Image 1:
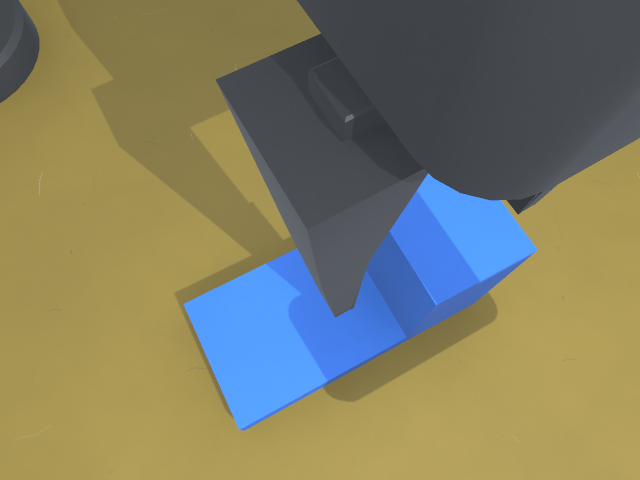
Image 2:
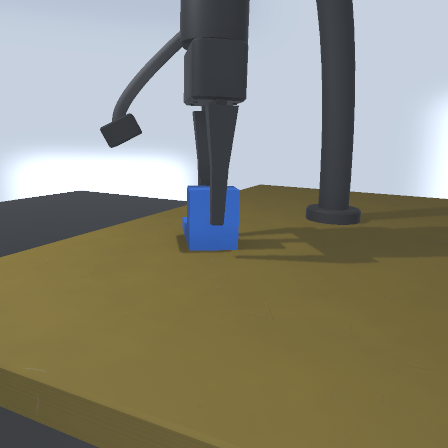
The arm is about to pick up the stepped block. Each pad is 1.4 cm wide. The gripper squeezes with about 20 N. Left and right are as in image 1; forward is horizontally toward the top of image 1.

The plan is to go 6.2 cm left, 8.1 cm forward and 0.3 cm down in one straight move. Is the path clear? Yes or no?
Yes
